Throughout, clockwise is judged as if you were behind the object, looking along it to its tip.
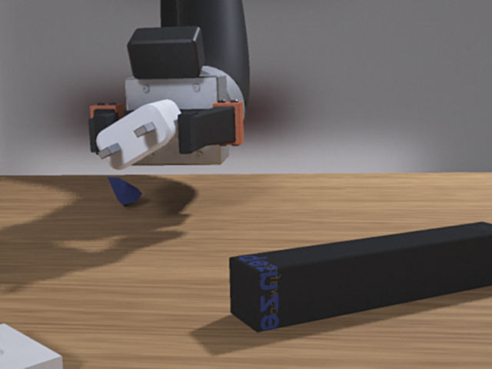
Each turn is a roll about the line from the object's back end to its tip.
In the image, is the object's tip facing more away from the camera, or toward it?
toward
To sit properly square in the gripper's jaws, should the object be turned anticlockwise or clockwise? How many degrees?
29.1° anticlockwise
